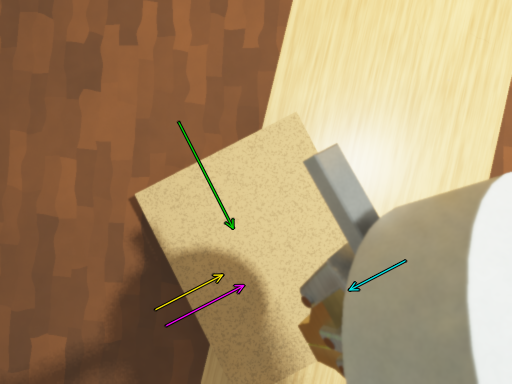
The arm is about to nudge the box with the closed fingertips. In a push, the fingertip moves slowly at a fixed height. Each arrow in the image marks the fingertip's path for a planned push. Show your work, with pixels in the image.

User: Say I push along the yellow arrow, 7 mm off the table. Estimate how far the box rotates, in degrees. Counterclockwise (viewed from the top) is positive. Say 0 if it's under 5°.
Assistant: Center of mass: (267, 252)
Path: (155, 309) to (222, 275)
The line of the push goes through the center of mass.
That leaves almost no lever to turn it.
Answer: 0
